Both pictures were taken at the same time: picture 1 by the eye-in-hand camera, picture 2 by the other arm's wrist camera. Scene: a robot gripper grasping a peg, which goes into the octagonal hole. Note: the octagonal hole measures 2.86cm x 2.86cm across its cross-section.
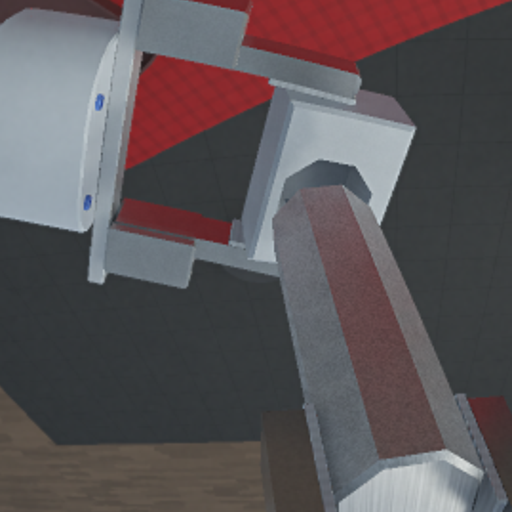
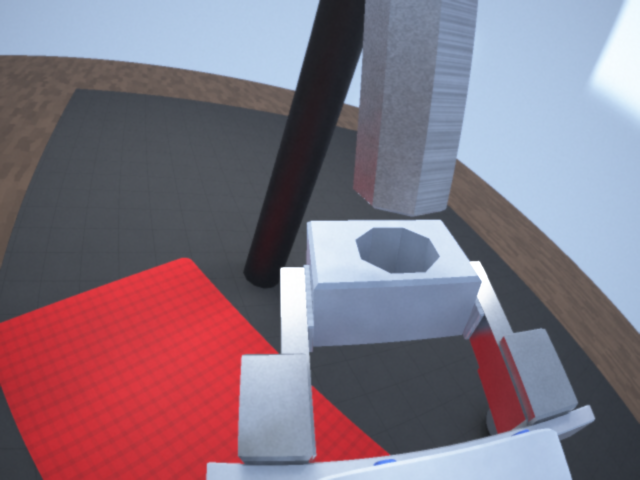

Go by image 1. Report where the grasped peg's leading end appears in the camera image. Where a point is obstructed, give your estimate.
(321, 228)
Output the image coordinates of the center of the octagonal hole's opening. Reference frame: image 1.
(324, 202)
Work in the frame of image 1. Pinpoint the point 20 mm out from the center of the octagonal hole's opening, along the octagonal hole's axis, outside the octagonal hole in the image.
(336, 235)
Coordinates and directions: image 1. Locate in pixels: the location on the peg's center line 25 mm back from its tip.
(338, 279)
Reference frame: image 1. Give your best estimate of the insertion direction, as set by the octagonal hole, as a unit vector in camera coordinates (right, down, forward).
[-0.12, -0.66, 0.74]
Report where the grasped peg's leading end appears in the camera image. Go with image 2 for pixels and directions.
(402, 194)
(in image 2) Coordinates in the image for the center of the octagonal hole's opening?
(397, 248)
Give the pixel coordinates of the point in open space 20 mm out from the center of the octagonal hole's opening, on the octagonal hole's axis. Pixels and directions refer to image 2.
(406, 196)
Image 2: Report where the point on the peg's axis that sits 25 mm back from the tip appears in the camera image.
(412, 113)
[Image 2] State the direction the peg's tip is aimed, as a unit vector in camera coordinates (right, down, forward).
[-0.03, 0.84, 0.55]
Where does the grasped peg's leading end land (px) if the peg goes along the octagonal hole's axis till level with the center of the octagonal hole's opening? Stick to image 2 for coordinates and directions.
(391, 259)
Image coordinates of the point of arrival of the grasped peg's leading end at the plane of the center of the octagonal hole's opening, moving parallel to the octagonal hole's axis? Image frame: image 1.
(307, 188)
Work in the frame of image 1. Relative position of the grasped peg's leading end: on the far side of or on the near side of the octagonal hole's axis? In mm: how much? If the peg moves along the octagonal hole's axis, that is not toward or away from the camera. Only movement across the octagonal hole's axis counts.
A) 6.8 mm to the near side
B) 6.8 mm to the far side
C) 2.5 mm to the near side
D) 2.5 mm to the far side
A
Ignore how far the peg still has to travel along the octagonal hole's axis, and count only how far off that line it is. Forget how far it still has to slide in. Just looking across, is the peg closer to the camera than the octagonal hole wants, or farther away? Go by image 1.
closer
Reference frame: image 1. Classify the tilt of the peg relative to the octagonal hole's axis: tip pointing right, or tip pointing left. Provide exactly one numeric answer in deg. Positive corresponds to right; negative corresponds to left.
+0.4
